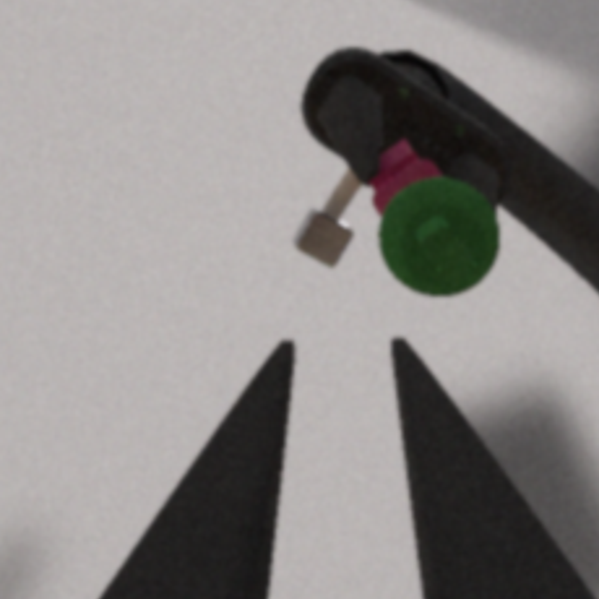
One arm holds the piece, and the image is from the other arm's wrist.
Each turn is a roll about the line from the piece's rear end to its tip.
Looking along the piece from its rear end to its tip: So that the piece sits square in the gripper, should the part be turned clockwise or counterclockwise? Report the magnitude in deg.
clockwise, 22°
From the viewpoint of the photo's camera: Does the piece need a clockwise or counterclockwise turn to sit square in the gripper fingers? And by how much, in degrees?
counterclockwise, 22°
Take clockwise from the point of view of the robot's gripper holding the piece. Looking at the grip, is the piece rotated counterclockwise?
yes
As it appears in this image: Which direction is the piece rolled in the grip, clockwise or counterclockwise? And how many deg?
clockwise, 22°
